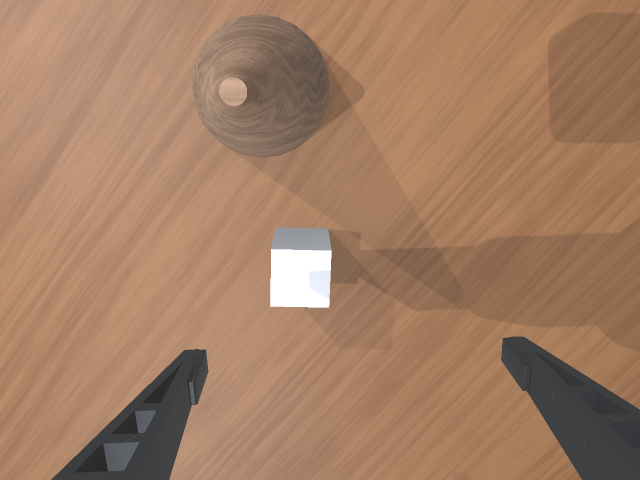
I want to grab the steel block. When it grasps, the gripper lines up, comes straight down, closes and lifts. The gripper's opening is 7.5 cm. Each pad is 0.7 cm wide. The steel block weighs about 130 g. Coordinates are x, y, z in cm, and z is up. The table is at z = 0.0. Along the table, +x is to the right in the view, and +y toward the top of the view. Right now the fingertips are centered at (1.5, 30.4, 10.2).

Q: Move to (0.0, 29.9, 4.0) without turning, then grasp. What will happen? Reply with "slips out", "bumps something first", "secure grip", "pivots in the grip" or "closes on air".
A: closes on air
